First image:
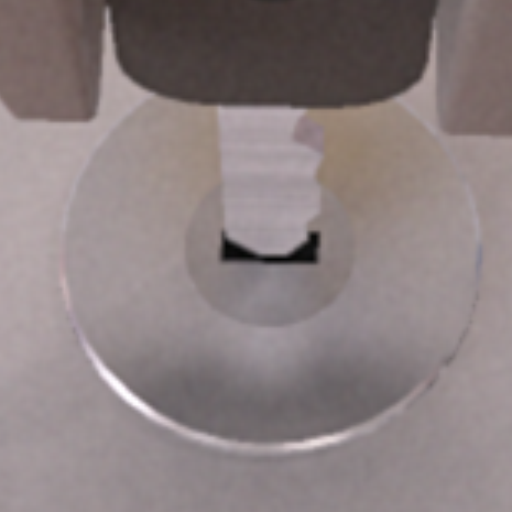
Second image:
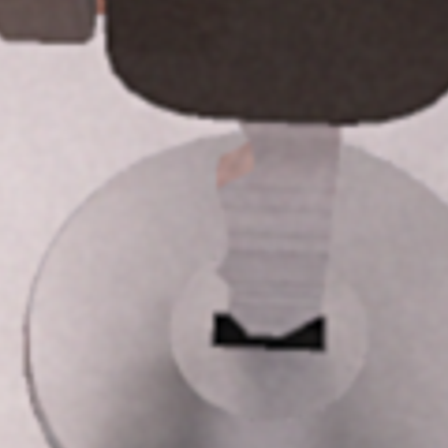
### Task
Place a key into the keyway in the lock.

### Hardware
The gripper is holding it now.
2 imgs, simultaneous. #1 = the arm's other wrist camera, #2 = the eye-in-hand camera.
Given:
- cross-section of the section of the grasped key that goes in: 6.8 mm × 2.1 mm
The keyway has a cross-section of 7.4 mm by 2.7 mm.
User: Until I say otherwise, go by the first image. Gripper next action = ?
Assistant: It's lined up and straight, so push it straight in.
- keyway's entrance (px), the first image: (270, 247)
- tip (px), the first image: (273, 240)
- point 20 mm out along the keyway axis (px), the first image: (269, 125)
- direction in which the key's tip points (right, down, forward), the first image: [0.02, 0.28, 0.96]
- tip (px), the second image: (266, 320)
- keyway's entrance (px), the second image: (269, 332)
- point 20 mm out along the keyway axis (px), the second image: (281, 160)
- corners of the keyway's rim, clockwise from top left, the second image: (212, 311), (327, 316), (326, 352), (211, 348)
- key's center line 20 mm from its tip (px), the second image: (278, 145)
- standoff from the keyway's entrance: 1.4 mm
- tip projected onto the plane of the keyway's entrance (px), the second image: (265, 330)
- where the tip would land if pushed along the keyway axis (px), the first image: (273, 248)
